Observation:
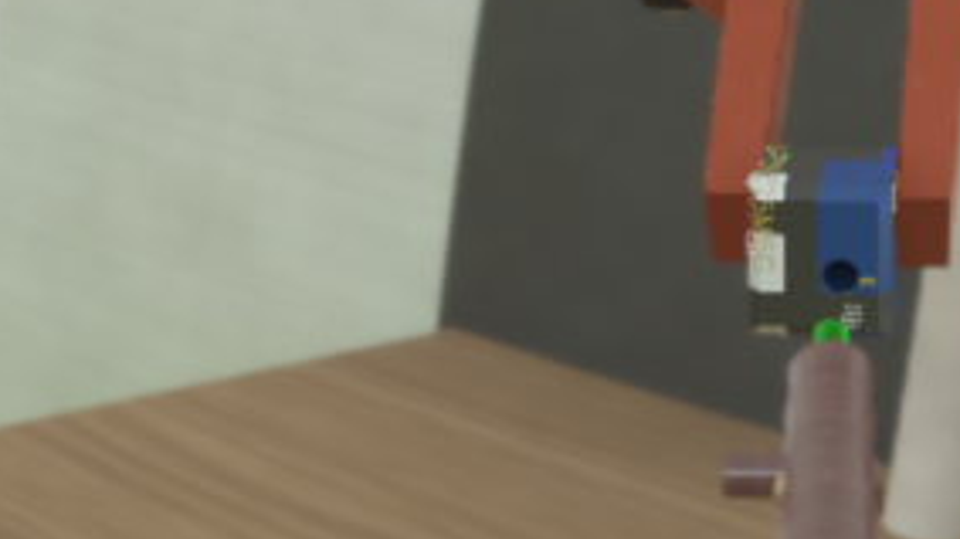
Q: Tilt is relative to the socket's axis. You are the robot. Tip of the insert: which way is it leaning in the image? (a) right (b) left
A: b
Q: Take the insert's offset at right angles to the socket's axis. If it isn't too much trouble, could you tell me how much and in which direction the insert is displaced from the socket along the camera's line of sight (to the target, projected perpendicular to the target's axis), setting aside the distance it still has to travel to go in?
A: 1.7 mm away from the camera
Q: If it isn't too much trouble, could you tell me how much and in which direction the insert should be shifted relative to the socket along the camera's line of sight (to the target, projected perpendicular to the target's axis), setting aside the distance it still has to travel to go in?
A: 1.7 mm toward the camera
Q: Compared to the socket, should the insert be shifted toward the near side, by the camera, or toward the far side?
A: Toward the near side, 1.7 mm.
